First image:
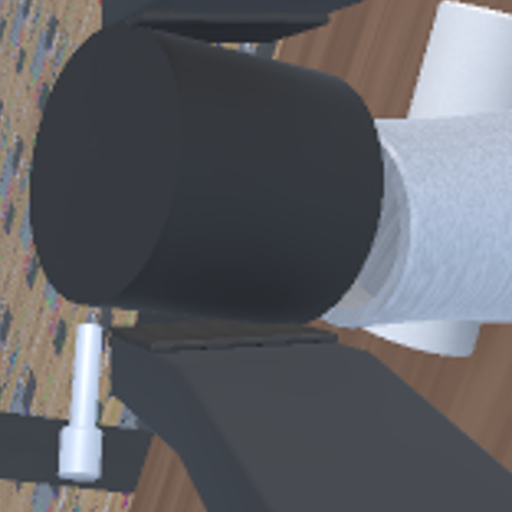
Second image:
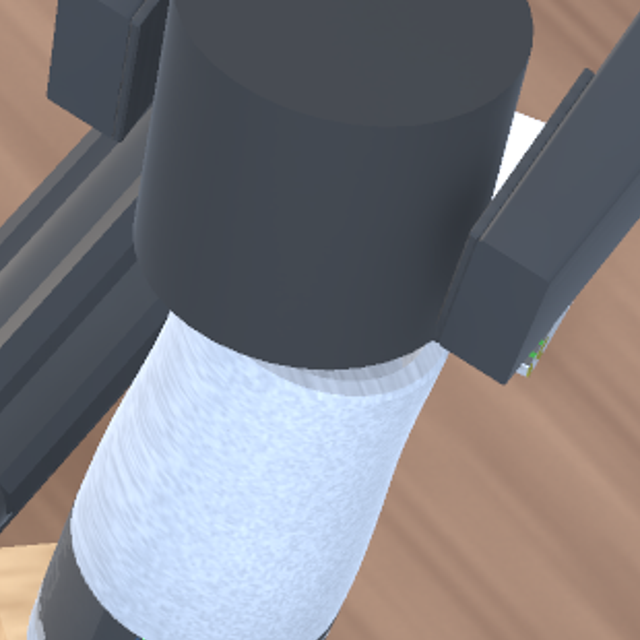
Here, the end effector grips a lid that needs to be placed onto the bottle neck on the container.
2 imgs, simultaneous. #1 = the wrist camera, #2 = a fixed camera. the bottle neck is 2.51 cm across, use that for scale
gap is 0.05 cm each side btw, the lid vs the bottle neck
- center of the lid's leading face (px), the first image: (296, 198)
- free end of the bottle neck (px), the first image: (340, 223)
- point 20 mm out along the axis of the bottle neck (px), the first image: (205, 229)
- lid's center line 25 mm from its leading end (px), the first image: (121, 167)
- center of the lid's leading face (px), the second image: (301, 251)
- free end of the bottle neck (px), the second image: (325, 293)
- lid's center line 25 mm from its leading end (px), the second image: (348, 32)
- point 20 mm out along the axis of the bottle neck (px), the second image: (394, 142)
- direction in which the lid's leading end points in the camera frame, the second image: [-0.13, 0.62, 0.77]
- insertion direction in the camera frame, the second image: [-0.26, 0.54, 0.80]
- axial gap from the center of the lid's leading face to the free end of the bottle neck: 5.0 mm
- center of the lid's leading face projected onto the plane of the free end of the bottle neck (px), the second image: (285, 287)
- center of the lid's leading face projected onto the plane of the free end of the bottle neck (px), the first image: (327, 197)
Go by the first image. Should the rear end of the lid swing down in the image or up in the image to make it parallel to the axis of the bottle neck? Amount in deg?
down, 9 deg
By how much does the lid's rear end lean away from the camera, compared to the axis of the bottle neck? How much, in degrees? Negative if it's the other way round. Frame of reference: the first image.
-1
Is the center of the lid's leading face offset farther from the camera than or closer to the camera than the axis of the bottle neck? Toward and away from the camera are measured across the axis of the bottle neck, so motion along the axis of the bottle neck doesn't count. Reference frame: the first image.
farther
